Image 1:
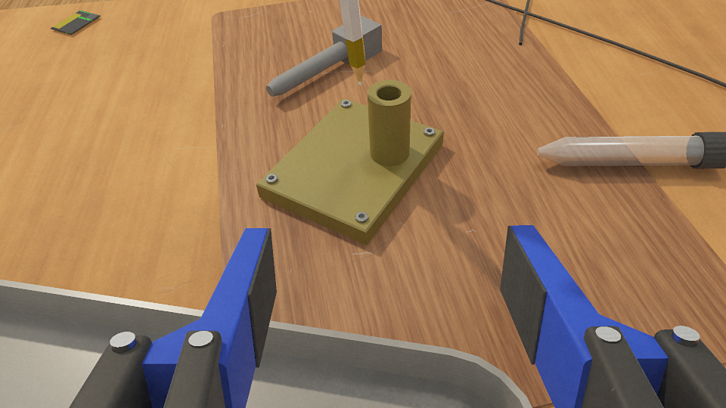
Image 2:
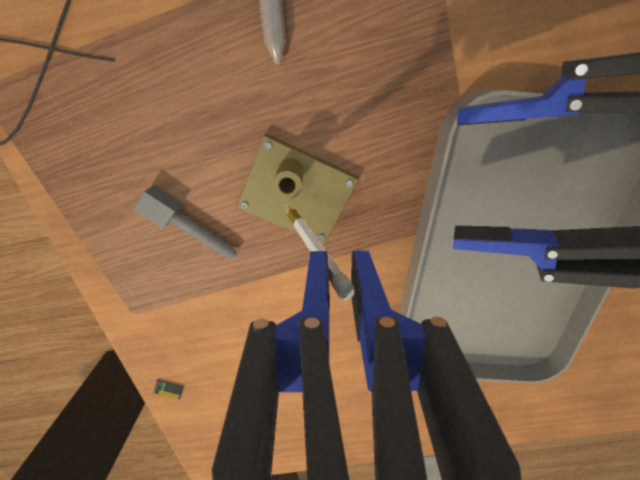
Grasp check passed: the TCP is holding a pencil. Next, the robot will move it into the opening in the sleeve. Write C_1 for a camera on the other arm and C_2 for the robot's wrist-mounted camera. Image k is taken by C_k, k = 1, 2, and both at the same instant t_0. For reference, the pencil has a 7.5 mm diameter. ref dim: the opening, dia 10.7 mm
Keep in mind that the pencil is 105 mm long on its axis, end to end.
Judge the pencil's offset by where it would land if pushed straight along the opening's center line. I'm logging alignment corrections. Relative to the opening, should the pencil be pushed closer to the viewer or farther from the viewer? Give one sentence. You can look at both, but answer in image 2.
It should be pushed closer to the viewer.
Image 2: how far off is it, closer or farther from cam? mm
farther, 12.2 mm
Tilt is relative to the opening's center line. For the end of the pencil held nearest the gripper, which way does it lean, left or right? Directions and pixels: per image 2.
right
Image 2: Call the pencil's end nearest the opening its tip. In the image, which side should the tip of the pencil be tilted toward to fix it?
Right
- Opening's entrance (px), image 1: [389, 92]
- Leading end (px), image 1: [360, 85]
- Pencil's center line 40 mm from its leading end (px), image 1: [351, 18]
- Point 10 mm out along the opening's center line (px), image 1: [388, 72]
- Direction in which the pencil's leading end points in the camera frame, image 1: [0.09, 0.41, 0.91]
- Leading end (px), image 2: [286, 205]
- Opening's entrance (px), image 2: [287, 185]
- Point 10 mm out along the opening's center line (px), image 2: [285, 190]
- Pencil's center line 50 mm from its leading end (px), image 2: [308, 236]
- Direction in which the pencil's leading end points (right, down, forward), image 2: [-0.31, -0.42, 0.85]
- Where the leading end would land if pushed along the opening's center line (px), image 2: [287, 203]
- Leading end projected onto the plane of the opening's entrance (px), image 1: [361, 90]
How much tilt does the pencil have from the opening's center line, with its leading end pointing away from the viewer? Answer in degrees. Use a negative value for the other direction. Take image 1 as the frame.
17.9
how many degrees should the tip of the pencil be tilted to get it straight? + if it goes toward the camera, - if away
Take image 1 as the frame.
+17.9°
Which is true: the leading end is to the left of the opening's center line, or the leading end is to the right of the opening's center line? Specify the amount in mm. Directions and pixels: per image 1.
Left, 12.3 mm
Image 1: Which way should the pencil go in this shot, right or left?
It should go right.
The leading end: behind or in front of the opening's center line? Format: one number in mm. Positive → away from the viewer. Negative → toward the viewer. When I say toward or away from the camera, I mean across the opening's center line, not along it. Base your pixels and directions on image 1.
2.0
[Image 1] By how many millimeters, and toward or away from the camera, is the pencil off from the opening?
2.0 mm away from the camera.
